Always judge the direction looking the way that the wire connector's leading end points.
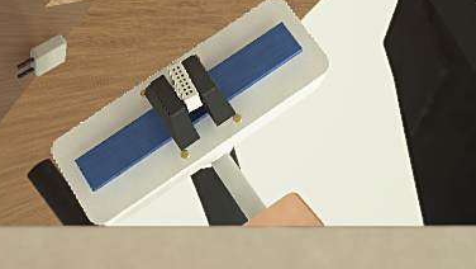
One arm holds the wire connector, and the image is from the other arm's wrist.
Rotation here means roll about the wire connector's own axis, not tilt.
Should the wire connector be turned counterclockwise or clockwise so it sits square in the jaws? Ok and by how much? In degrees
clockwise, 5°
